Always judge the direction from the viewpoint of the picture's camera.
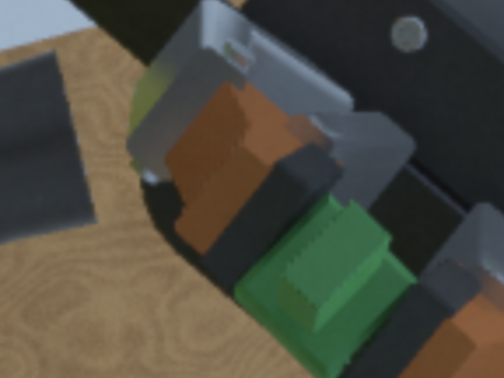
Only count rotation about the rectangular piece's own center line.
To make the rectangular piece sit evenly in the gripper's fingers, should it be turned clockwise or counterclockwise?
counterclockwise
